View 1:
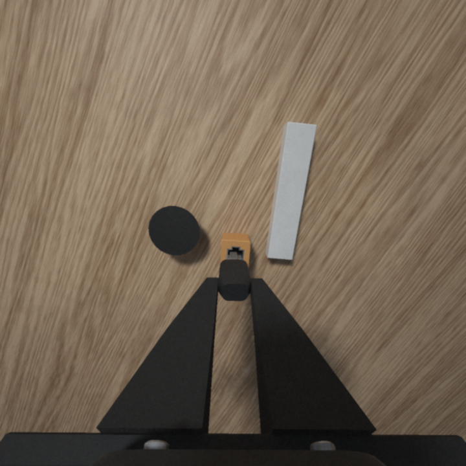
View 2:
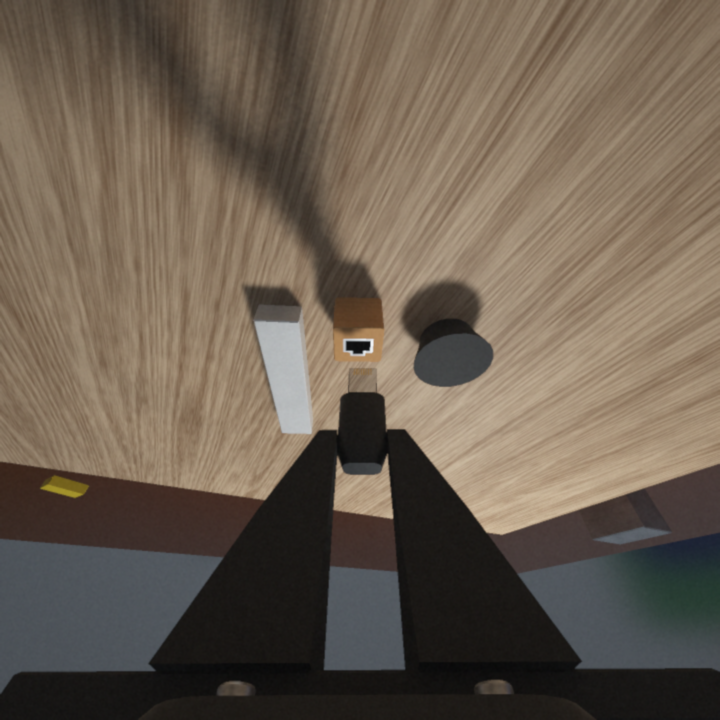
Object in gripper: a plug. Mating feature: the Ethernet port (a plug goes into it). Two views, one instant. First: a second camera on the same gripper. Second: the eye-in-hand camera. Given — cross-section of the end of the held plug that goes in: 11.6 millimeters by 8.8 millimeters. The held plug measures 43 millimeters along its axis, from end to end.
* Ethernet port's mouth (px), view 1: (235, 254)
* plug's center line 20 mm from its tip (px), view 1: (233, 271)

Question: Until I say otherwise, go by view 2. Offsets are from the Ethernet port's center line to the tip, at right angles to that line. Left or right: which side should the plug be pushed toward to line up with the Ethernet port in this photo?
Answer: left
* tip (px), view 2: (362, 372)
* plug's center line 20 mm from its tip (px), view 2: (362, 411)
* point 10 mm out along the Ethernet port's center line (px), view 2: (358, 361)
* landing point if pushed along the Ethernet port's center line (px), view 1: (232, 251)

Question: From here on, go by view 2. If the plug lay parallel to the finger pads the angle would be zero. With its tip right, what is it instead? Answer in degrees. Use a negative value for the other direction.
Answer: 1

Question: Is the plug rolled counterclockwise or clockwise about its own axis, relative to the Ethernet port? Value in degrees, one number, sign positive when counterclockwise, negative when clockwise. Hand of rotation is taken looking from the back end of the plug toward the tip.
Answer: 2

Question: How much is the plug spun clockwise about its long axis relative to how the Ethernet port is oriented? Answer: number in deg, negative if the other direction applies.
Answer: -2
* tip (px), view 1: (233, 259)
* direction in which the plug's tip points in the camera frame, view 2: [0.01, -0.73, 0.68]
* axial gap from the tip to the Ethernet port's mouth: 14.9 mm
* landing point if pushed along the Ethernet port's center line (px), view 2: (362, 348)
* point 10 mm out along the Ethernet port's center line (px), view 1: (235, 259)
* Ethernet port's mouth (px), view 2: (358, 345)

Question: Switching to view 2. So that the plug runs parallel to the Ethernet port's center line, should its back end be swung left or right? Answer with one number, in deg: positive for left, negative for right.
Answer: -1

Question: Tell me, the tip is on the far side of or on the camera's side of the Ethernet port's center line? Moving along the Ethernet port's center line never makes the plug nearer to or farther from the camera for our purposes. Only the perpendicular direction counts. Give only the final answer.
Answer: far side

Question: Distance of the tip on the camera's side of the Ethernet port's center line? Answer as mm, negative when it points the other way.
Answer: -1.8
